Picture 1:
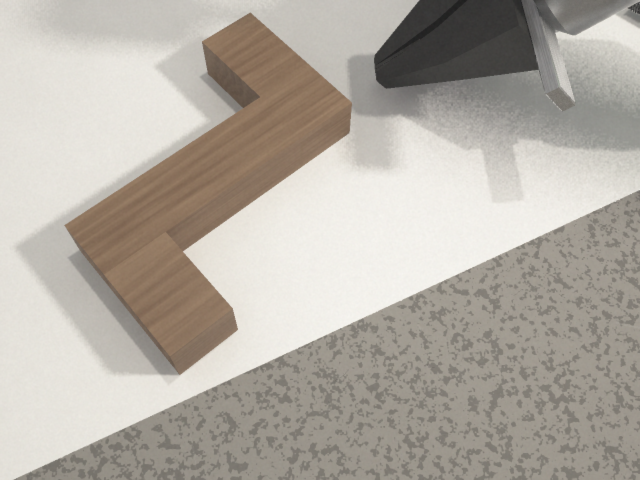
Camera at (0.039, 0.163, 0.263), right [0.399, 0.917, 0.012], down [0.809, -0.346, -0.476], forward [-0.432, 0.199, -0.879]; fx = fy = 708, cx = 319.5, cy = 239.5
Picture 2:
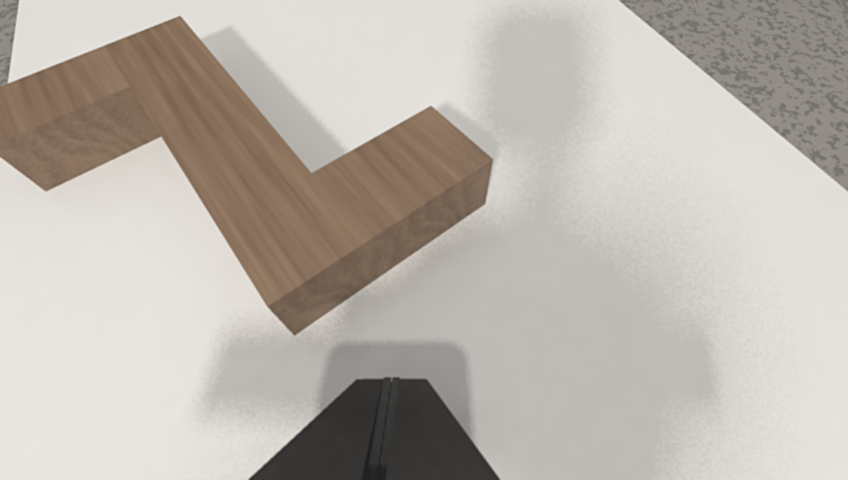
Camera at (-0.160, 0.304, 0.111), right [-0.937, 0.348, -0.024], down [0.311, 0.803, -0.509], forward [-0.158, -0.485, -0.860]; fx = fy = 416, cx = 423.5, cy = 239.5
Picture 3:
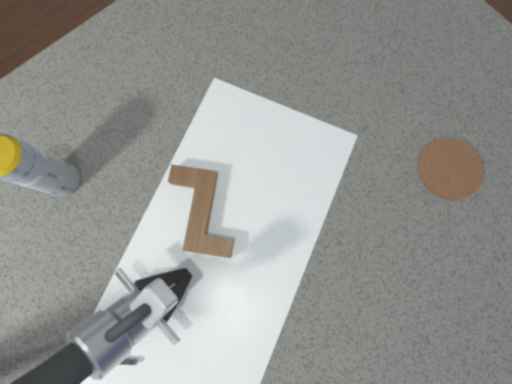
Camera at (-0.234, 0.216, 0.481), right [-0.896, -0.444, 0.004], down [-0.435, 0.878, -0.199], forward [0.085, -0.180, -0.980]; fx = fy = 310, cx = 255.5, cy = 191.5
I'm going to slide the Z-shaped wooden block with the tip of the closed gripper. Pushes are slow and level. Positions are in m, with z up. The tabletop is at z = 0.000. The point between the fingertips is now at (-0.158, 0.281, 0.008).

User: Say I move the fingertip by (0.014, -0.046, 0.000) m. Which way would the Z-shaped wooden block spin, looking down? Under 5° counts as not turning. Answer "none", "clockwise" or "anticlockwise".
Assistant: none
